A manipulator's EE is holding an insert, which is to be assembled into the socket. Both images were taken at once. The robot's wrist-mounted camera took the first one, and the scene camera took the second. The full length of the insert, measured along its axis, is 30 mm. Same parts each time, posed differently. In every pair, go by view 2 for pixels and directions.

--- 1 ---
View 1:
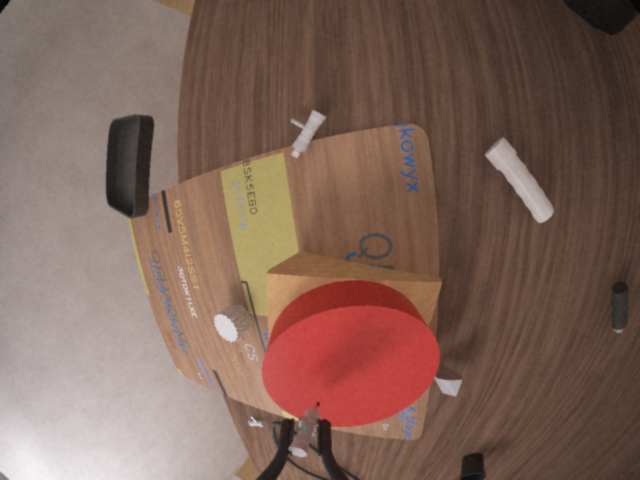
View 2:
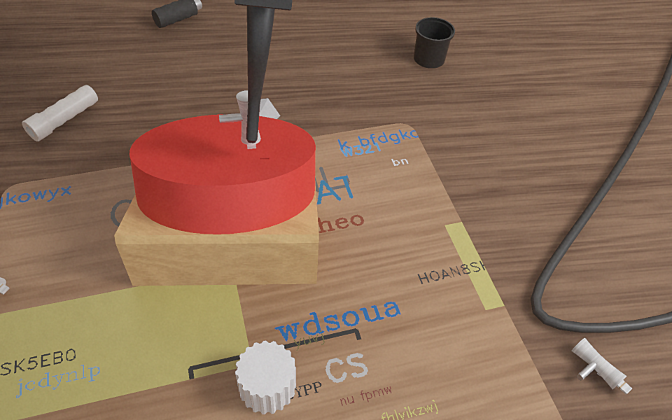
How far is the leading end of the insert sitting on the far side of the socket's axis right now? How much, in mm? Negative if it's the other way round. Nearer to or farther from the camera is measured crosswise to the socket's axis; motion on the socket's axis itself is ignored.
-1.3
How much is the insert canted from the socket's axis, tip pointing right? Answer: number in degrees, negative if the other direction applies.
2
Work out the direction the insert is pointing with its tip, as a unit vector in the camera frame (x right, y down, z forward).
[-0.02, 0.72, 0.70]

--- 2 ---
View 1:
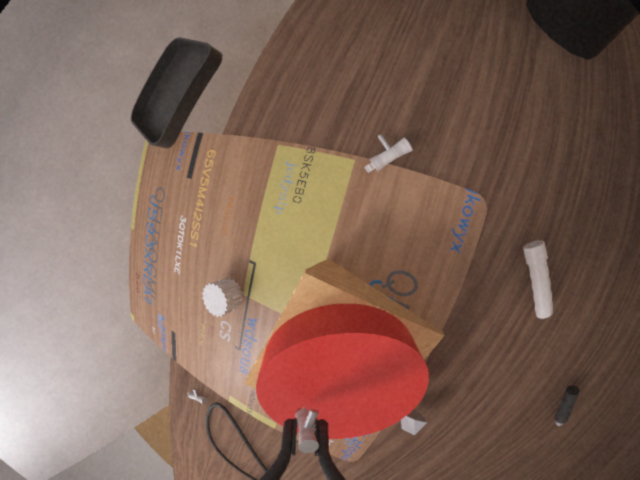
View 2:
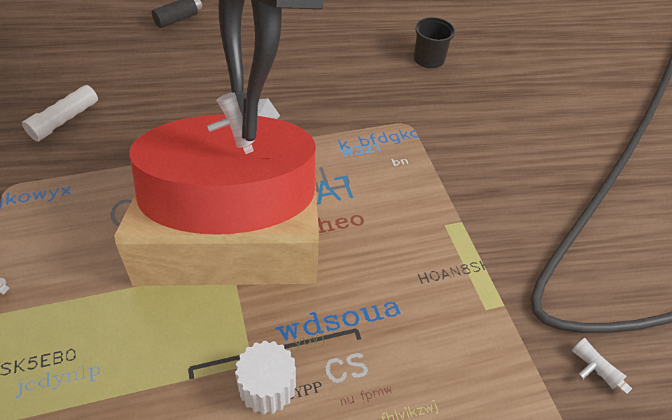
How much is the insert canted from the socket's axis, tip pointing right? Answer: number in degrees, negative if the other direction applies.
19
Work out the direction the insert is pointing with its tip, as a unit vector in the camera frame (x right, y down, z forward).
[0.30, 0.81, 0.50]

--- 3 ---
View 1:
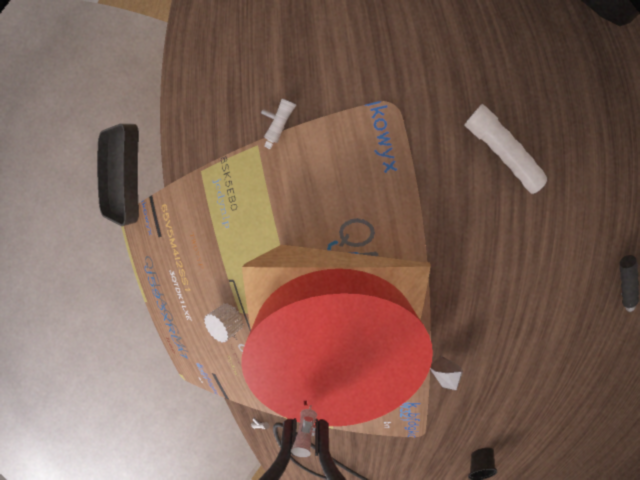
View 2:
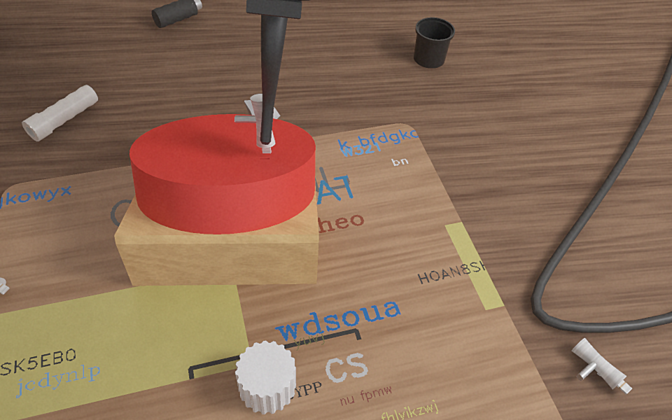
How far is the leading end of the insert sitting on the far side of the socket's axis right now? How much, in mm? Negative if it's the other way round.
2.6
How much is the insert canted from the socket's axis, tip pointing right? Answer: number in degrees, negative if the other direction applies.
5
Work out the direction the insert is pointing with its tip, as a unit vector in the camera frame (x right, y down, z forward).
[0.04, 0.81, 0.58]
